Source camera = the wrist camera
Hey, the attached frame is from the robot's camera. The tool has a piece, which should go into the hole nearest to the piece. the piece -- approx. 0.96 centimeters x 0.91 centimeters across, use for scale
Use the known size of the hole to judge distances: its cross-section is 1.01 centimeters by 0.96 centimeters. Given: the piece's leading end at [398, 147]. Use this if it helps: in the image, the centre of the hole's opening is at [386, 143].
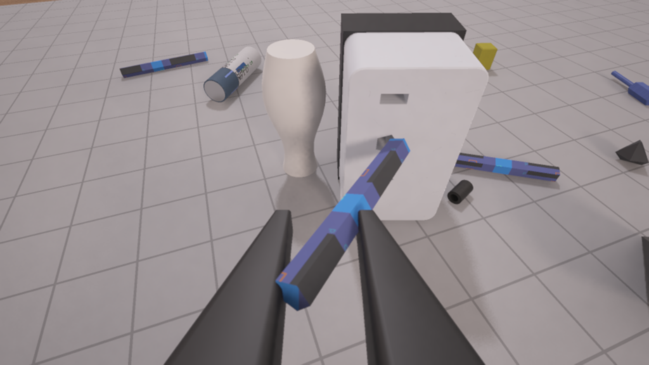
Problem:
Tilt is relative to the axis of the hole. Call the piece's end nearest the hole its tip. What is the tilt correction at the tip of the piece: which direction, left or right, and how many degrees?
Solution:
Left, 23°
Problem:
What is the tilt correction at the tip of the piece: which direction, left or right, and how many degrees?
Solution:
Left, 23°
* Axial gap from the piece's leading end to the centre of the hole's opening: 7 mm
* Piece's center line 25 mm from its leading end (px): [377, 176]
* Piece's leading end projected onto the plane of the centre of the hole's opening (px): [395, 136]
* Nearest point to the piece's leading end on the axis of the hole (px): [388, 154]
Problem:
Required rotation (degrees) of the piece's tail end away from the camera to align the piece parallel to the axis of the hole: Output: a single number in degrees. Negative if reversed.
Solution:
20
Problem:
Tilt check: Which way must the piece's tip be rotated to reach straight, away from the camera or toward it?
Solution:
The tip must be rotated 20° toward the camera.
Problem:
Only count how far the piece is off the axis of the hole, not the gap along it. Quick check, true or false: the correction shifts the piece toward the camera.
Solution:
False
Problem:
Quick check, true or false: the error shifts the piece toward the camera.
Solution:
True
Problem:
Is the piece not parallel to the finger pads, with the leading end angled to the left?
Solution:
No
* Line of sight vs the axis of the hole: 40°
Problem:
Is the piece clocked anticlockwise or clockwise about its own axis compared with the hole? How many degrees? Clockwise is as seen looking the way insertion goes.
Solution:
0°
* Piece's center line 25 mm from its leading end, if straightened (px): [410, 191]
